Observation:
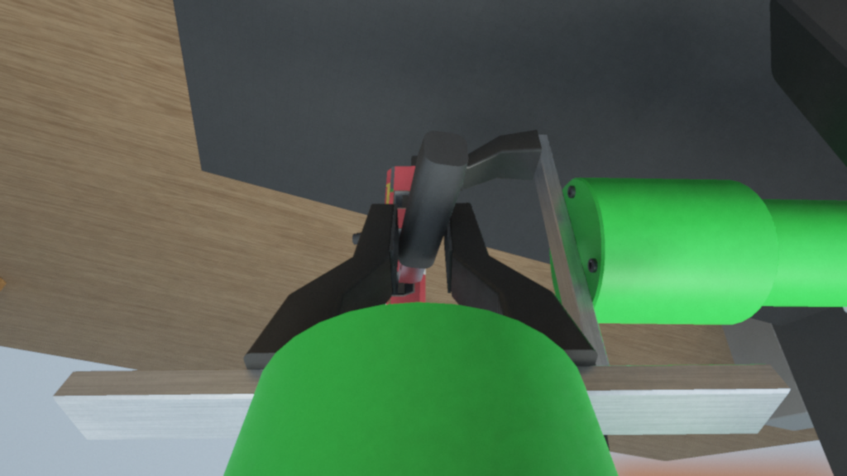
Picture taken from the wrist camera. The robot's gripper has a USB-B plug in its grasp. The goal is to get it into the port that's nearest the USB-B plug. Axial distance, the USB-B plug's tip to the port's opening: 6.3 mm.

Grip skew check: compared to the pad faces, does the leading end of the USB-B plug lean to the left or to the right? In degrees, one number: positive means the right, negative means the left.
-11
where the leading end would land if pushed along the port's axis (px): (410, 283)

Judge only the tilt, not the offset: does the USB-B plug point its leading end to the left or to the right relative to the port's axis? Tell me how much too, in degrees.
left, 11°
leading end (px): (409, 273)
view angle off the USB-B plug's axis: 34°
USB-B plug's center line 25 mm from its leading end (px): (423, 225)
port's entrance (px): (401, 283)
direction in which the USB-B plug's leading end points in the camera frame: [-0.18, 0.60, 0.78]

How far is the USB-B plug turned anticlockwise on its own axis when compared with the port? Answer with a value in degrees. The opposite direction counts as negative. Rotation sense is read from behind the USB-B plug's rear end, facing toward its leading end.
+1
